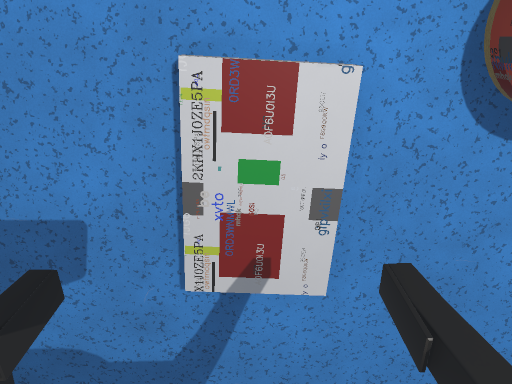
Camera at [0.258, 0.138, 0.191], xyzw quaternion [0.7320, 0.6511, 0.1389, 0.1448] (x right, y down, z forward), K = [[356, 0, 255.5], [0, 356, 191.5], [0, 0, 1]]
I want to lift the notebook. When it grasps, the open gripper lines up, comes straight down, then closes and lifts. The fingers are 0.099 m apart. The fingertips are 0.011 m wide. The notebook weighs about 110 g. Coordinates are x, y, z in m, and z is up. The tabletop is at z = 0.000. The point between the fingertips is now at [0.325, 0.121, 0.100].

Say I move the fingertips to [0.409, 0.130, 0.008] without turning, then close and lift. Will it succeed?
No.

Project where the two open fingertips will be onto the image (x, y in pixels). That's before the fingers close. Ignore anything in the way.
[188, 297] and [343, 294]

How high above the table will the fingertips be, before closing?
0.008 m

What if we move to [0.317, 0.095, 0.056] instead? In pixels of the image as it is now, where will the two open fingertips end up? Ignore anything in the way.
[46, 206] and [284, 202]

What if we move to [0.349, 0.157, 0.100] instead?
[190, 330] and [486, 325]

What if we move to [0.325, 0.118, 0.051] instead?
[110, 213] and [336, 209]

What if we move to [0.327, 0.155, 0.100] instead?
[170, 275] and [489, 270]
